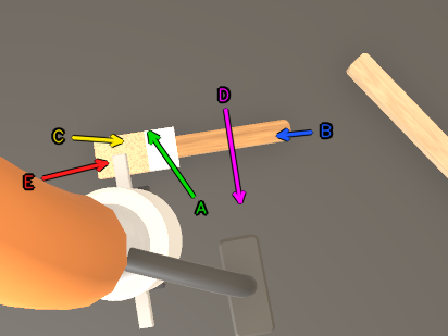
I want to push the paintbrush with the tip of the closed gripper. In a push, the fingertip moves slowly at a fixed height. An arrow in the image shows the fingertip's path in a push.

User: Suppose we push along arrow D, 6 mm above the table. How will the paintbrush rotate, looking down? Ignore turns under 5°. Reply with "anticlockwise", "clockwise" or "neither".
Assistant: clockwise
